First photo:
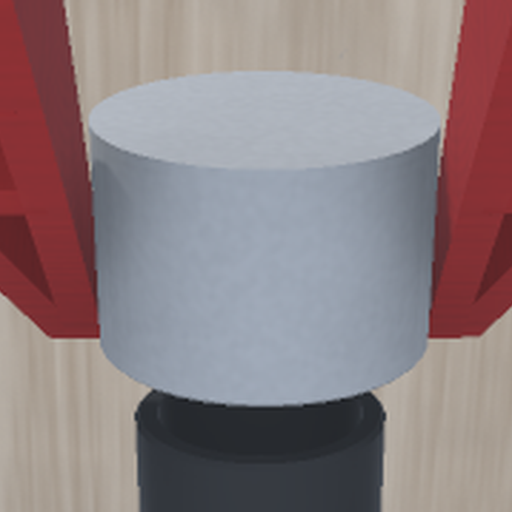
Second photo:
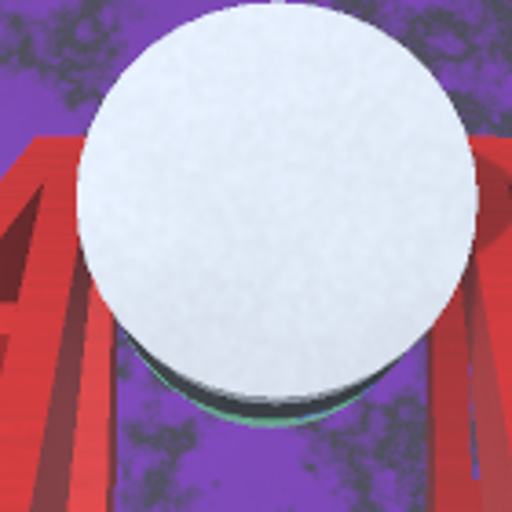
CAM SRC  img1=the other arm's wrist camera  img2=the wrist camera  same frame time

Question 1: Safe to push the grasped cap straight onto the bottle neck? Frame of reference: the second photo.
Yes. It's lined up and straight, so push it straight on.
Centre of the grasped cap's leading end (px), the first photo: (263, 338)
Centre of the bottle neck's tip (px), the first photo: (260, 409)
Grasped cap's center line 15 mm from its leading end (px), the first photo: (264, 126)
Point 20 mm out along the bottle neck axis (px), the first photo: (260, 133)
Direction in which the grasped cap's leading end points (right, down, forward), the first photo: [0.00, 0.84, 0.53]
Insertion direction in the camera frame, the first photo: [0.00, 0.85, 0.53]
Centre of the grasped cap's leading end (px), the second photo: (276, 226)
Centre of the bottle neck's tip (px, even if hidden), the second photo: (272, 231)
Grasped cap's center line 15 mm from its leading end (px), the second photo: (277, 198)
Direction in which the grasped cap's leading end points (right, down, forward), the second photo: [-0.04, 0.16, 0.99]
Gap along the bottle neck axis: 5.6 mm
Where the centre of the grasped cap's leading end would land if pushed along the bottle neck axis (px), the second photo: (276, 235)
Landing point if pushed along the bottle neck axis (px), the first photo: (263, 411)
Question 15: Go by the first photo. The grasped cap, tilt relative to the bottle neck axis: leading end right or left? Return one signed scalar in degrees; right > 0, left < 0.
0
